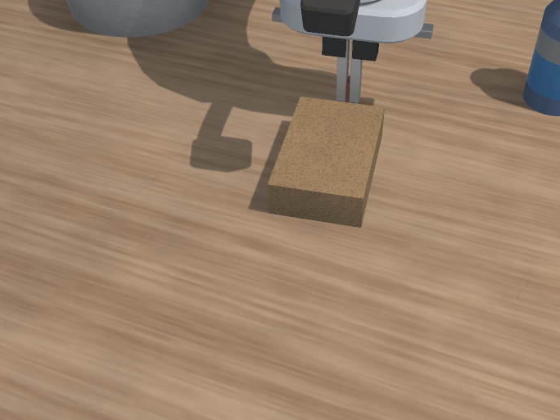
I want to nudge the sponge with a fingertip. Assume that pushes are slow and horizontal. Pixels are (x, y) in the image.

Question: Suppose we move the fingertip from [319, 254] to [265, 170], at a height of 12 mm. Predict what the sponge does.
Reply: It slides, and turns clockwise by about 30° (seen from above).
